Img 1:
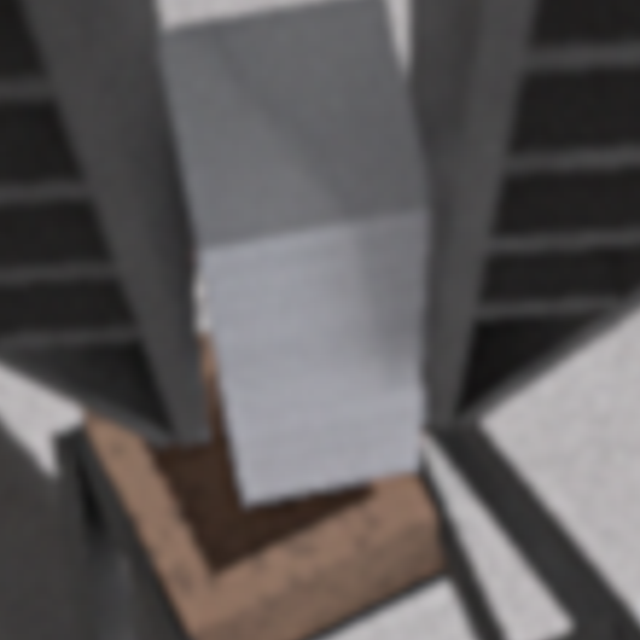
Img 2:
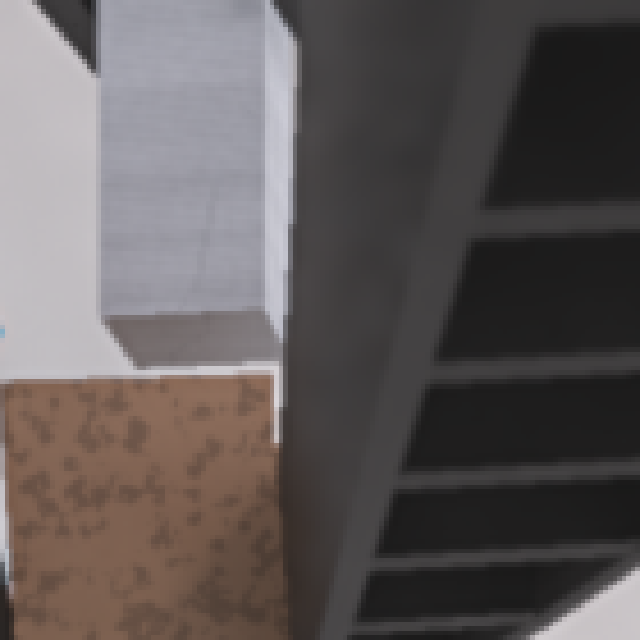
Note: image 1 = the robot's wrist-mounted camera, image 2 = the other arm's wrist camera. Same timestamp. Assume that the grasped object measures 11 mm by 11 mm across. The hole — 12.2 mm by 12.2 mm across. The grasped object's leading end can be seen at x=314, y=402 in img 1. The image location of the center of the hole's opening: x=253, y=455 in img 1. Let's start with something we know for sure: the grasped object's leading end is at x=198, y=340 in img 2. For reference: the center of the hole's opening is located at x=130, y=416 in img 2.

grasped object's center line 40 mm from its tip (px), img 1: x=298, y=178
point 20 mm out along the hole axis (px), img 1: x=218, y=377
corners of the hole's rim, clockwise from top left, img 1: x=127, y=415, x=295, y=331, x=379, y=495, x=210, y=579
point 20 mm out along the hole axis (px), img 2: x=110, y=116
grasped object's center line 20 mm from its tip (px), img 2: x=197, y=42
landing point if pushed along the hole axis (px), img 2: x=203, y=414
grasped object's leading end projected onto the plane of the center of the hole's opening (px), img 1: x=320, y=420
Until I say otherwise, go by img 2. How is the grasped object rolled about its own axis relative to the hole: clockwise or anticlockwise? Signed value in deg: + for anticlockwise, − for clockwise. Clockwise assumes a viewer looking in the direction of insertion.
-15
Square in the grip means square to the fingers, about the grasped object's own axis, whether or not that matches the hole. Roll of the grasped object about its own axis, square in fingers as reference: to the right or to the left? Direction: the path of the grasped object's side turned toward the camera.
right
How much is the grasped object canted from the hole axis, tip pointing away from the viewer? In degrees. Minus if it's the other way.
0
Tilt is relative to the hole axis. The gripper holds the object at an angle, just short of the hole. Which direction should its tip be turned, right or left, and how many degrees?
Right, 4 degrees
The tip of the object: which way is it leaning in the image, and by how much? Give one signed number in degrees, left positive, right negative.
4°
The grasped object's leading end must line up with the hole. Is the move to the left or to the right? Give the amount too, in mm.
left, 4.9 mm
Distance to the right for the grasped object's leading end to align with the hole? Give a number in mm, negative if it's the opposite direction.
-4.9
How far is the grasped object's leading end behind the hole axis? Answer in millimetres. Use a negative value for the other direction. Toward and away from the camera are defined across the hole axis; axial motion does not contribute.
0.4
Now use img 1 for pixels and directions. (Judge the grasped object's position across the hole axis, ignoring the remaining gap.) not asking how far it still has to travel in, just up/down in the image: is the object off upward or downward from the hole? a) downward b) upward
b
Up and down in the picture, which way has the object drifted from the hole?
Up
